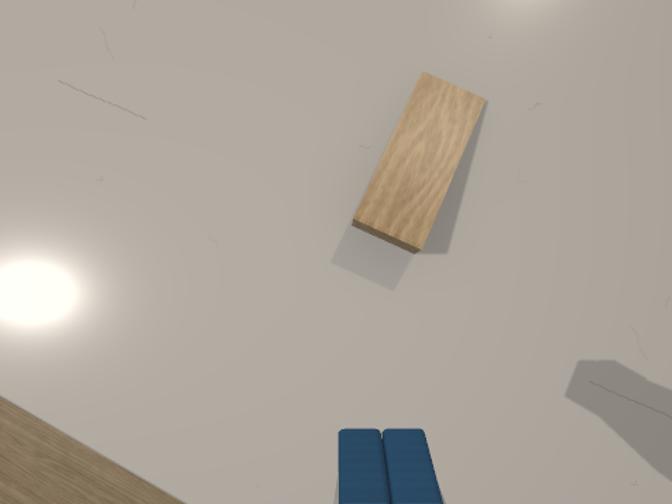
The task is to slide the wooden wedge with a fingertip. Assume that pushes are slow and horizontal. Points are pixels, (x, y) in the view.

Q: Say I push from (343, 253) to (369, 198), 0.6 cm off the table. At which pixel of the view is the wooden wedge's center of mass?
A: (411, 179)

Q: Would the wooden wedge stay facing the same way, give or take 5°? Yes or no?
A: No
